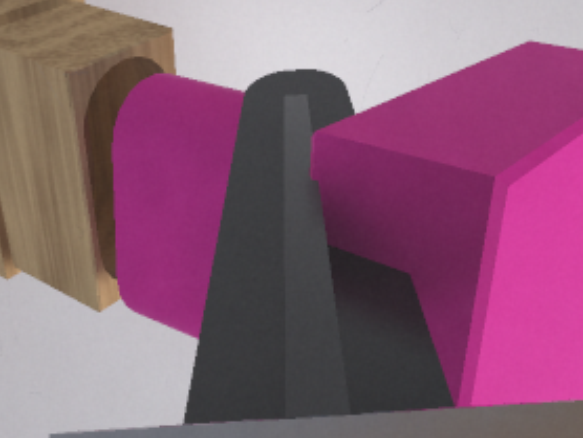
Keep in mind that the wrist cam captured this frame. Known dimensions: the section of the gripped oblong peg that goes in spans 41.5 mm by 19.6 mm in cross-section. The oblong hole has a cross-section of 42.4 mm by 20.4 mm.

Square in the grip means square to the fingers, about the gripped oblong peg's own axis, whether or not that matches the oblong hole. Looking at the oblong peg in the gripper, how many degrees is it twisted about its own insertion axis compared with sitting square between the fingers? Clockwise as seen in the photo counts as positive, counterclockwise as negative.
15°
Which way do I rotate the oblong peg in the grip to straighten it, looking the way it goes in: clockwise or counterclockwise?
counterclockwise
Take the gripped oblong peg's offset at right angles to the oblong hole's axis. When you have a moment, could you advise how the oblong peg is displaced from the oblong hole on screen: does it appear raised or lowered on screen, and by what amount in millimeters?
Lowered, 2.3 mm
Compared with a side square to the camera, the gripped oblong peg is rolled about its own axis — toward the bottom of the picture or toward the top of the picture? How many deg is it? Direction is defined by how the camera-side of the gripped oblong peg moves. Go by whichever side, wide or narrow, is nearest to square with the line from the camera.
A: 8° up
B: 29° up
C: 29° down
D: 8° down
C
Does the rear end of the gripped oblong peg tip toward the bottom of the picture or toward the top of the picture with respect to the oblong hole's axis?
up
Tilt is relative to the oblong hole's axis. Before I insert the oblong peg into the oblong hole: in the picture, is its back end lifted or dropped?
Lifted
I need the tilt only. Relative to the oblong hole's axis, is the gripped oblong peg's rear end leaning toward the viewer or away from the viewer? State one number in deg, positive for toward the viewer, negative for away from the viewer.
-1
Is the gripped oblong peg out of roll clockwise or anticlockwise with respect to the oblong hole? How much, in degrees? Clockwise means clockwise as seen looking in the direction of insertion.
clockwise, 8°
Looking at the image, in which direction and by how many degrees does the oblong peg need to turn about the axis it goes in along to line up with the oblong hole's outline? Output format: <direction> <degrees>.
counterclockwise 8
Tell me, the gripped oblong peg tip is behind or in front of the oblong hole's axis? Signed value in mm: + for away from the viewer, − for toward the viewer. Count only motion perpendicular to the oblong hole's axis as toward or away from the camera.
-3.8
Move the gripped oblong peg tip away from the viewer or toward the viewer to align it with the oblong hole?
away
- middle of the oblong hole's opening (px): (136, 175)
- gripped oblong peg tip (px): (156, 198)
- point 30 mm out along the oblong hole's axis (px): (272, 231)
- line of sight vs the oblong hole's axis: 49°
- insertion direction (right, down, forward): [-0.78, -0.34, 0.52]
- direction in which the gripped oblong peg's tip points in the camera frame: [-0.81, -0.29, 0.51]
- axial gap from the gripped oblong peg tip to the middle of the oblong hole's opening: 9.1 mm
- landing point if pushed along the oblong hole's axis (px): (117, 182)
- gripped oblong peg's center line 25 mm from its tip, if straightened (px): (276, 249)
